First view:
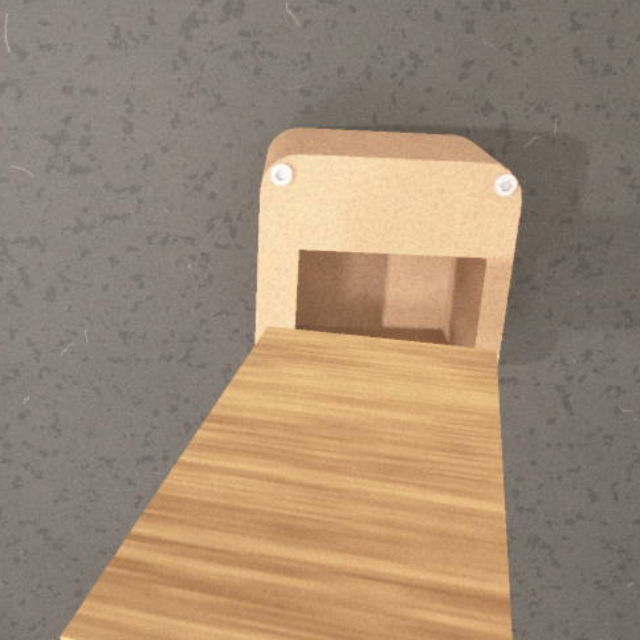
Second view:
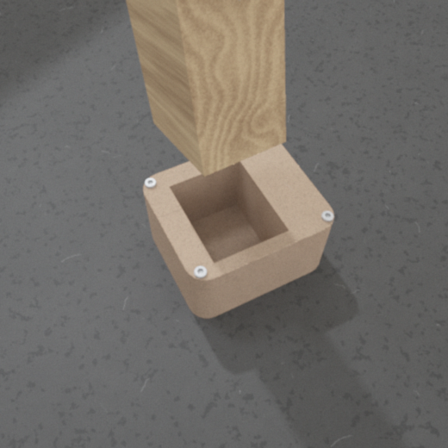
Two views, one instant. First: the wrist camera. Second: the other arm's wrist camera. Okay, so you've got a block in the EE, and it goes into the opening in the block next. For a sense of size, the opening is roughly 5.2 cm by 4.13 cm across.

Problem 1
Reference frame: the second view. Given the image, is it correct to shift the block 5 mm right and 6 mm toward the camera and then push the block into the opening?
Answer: No. Tilt the block's rear end 6° right and 12° toward the camera, pivoting on its tip. Twist it 3° clockwise, as seen from its rear end. Then make that move, and slide it straight in.

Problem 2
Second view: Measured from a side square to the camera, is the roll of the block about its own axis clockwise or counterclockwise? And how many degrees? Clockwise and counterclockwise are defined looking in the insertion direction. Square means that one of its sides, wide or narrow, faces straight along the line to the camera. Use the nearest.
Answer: Counterclockwise, 25°
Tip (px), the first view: [375, 416]
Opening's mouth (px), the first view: [386, 322]
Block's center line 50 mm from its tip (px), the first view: [332, 582]
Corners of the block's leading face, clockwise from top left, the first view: [268, 325], [496, 349], [481, 506], [269, 473]
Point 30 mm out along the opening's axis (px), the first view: [401, 374]
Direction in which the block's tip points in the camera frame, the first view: [0.24, -0.29, 0.93]
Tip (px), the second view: [216, 132]
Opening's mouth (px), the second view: [227, 207]
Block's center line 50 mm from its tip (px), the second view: [201, 14]
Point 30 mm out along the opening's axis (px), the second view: [228, 168]
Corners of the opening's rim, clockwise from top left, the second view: [169, 186], [238, 159], [289, 230], [214, 263]
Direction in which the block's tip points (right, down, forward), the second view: [0.11, 0.70, 0.71]
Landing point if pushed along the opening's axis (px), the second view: [216, 197]
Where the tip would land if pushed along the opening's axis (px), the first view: [358, 327]

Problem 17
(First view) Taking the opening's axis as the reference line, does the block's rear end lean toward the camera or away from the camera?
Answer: Toward

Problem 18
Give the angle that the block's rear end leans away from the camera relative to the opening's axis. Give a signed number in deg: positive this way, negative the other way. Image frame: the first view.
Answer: -4

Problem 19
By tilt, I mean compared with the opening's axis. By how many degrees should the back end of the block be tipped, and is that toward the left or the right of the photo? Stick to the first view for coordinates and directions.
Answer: 13°, toward the right.

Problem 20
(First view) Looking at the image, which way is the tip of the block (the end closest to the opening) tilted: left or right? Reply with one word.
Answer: right
